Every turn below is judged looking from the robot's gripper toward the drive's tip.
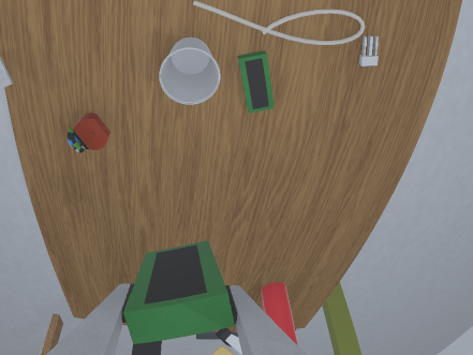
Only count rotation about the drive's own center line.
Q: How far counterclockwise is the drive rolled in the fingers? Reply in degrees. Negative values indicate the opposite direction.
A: 13

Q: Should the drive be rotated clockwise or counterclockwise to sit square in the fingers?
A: clockwise
